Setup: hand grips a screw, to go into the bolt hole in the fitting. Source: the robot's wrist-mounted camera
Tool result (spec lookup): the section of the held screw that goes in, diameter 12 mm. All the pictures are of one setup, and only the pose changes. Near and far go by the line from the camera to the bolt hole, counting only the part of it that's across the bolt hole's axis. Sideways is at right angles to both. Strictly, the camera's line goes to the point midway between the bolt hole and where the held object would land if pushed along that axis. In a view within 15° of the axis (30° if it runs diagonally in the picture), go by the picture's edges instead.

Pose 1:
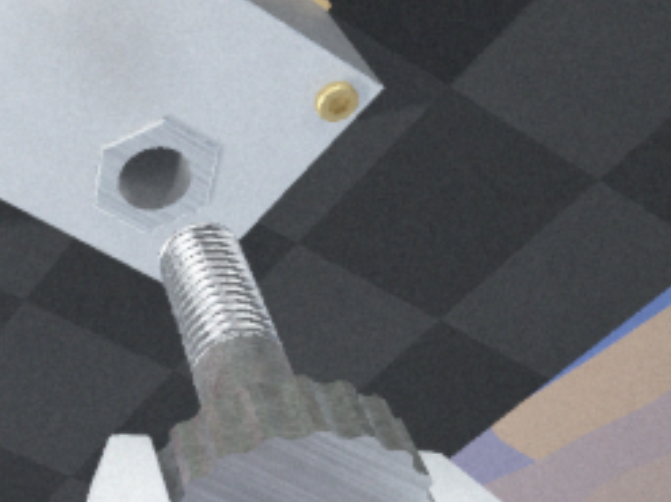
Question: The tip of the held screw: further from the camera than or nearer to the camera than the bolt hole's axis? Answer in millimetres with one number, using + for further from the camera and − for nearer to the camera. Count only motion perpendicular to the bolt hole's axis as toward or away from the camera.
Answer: -4
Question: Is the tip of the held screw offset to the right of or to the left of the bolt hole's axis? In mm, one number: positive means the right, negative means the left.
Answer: 3

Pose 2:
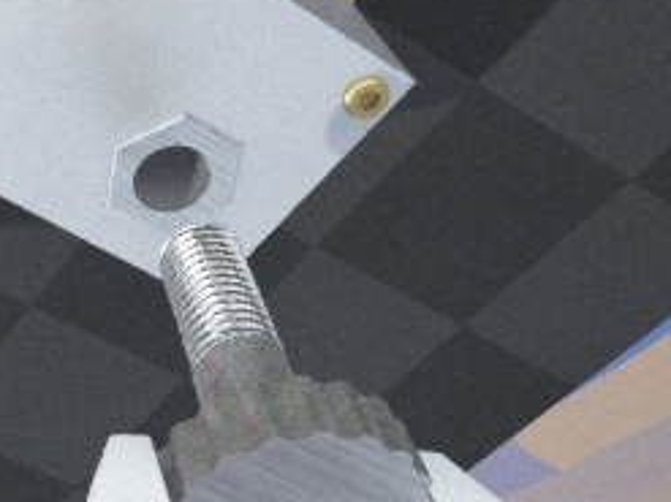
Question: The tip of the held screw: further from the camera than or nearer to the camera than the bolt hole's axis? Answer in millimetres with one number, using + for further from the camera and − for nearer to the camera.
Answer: 0
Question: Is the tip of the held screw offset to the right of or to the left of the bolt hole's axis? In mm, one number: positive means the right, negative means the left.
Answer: 0

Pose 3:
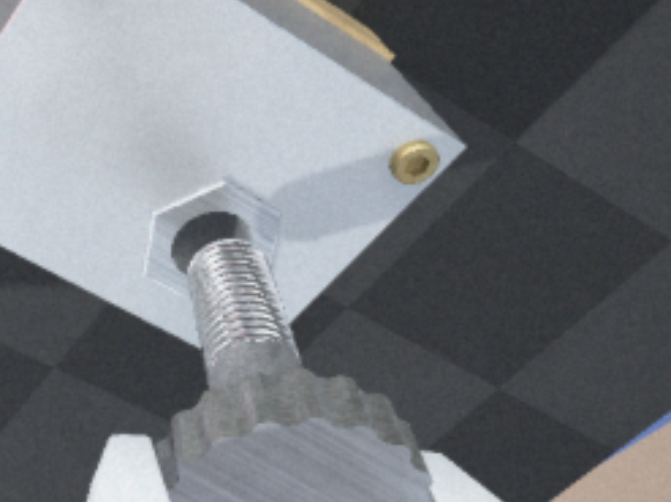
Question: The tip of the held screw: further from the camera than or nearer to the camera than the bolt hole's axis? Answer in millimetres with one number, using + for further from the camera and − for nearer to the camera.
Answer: -1
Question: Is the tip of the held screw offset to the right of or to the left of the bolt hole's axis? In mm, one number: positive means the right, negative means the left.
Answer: 1

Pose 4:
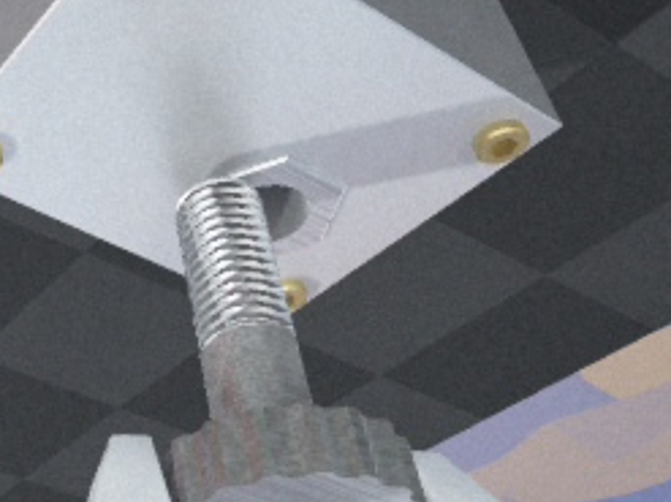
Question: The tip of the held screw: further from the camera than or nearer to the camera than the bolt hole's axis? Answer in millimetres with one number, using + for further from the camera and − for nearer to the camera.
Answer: -7
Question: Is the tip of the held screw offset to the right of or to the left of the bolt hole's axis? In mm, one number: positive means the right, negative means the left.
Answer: -6

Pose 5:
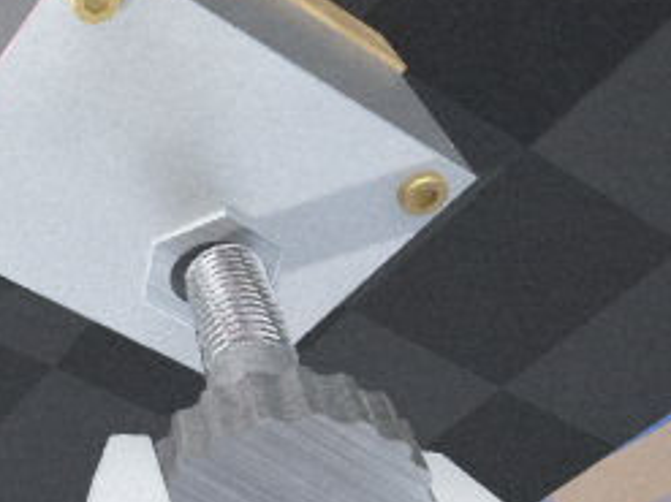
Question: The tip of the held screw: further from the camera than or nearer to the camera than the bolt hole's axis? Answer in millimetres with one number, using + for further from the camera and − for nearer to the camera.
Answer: -1
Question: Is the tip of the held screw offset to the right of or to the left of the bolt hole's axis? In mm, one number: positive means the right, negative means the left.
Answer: 2

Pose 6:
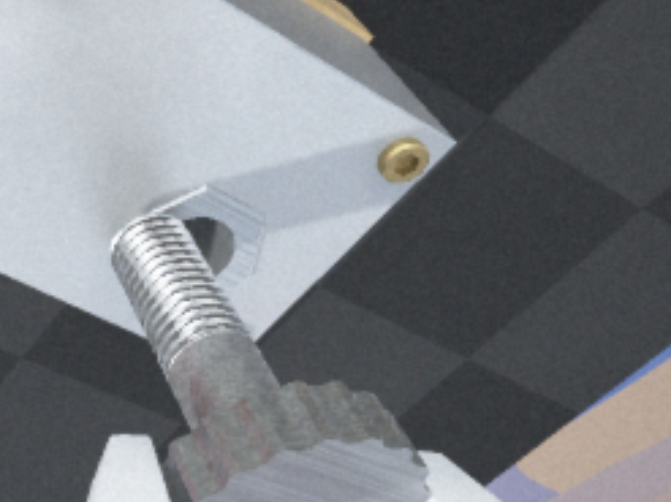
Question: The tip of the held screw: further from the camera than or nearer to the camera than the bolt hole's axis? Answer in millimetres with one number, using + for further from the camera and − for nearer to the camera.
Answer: -6
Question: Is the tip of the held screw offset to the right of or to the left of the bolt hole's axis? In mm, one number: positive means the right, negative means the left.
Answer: -5
